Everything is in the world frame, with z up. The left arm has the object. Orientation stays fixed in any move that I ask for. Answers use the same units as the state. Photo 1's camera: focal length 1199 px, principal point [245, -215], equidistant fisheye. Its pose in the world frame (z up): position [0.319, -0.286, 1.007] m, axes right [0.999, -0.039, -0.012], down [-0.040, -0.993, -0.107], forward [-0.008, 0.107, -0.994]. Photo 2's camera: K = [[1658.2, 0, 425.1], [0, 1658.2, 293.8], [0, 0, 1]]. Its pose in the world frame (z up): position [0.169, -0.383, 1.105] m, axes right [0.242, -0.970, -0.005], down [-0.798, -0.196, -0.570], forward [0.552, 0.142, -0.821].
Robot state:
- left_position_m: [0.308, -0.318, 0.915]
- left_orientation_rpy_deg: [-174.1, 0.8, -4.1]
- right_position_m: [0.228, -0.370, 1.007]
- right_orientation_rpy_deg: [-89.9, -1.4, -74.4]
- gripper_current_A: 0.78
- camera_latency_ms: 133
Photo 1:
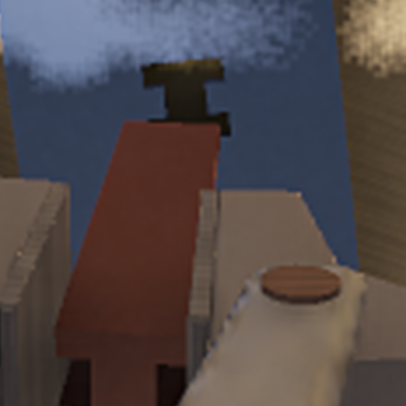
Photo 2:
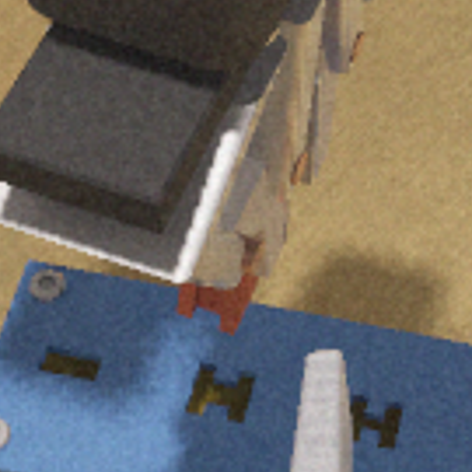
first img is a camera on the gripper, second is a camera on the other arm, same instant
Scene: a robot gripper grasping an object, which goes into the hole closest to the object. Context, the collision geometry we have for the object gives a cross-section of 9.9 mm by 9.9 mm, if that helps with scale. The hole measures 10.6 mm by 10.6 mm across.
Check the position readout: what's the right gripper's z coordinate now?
1.007 m
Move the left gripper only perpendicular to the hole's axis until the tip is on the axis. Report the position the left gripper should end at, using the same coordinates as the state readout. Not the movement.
[0.308, -0.318, 0.915]
